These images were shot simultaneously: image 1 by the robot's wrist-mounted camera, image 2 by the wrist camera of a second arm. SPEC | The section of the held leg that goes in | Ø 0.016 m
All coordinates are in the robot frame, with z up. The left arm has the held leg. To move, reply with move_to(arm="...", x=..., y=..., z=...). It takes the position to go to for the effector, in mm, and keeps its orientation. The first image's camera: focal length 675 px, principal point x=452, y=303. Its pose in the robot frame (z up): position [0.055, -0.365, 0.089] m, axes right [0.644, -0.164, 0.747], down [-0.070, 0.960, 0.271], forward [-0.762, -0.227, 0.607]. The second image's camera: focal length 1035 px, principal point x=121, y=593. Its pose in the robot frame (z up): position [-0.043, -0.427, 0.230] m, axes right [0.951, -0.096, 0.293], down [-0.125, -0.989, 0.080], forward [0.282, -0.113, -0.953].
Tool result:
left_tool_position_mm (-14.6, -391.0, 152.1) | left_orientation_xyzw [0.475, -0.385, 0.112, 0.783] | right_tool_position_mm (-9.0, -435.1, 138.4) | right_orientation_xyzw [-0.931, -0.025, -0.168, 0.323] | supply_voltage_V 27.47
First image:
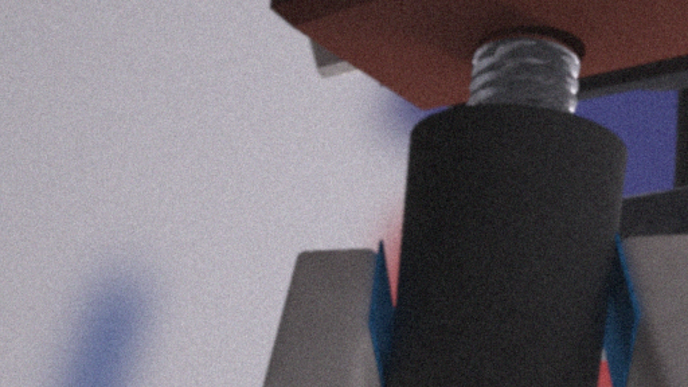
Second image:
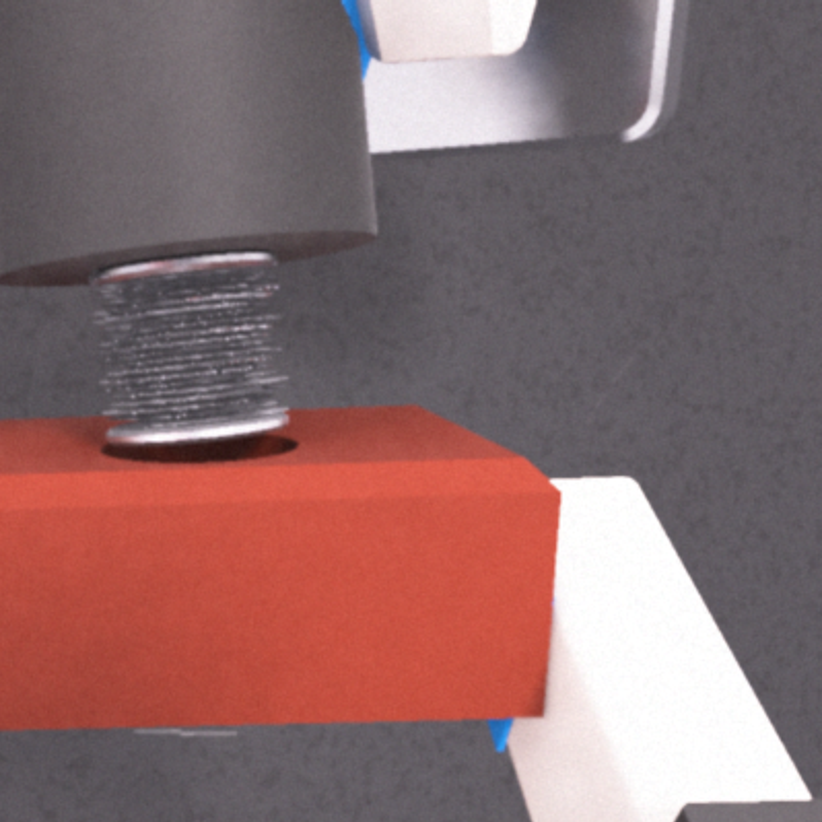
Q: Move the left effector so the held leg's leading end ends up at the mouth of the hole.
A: move_to(arm="left", x=-14.6, y=-391.9, z=152.2)
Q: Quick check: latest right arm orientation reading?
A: [-0.931, -0.025, -0.168, 0.323]
